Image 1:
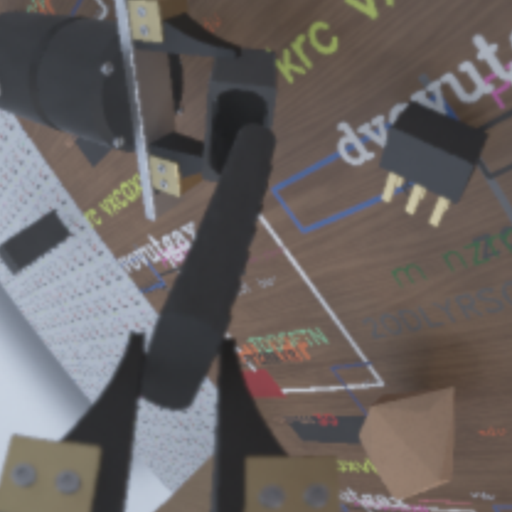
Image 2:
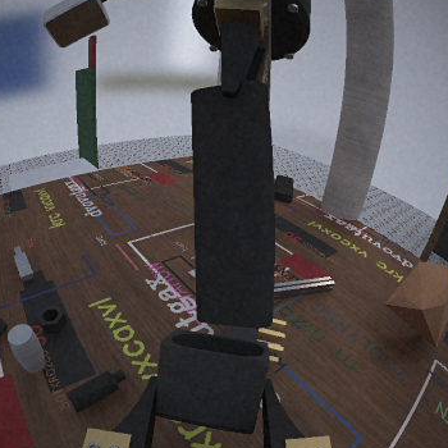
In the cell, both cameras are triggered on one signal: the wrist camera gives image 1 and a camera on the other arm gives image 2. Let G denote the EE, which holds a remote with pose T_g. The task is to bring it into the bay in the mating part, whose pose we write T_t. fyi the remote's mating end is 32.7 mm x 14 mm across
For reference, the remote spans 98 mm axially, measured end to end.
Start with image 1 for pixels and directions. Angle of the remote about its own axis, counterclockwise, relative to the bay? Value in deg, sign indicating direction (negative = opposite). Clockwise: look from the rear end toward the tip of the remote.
-10

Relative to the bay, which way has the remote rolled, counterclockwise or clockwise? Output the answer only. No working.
clockwise

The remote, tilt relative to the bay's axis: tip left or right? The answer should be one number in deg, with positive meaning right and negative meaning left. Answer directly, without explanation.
7

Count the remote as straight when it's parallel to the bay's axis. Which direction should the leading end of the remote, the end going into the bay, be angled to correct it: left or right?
left

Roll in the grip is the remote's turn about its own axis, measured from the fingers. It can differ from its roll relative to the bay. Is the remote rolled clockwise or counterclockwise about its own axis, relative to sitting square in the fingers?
clockwise

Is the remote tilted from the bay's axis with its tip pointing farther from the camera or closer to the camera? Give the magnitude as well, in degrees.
farther, 6 degrees

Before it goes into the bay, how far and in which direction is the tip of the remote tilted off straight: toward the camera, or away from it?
6° away from the camera

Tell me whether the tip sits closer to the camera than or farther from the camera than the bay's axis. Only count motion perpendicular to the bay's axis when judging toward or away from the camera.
farther

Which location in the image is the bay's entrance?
(237,136)

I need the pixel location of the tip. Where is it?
(248,164)

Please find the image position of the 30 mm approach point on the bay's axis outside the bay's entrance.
(231,184)

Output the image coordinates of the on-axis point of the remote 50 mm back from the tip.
(221,244)

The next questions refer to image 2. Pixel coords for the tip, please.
(234,320)

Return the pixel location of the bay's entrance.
(217,343)

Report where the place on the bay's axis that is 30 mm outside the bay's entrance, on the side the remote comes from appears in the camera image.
(226,272)

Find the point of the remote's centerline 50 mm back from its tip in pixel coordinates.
(233,200)

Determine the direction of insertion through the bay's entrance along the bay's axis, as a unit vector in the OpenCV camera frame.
[-0.11, 0.99, 0.07]

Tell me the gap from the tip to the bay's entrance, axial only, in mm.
9.8 mm

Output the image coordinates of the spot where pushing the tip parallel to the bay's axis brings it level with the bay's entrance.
(231,342)

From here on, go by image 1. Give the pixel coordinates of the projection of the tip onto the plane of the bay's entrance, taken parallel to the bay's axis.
(249,150)
